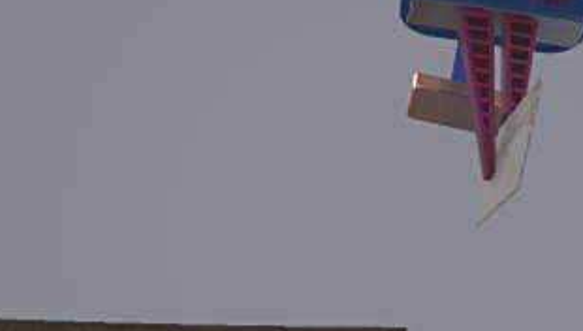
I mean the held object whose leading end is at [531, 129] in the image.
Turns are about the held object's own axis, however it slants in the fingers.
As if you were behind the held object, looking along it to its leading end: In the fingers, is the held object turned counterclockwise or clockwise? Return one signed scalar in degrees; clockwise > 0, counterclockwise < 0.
-9
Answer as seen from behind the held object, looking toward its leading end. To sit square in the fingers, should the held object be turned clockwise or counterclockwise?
Clockwise
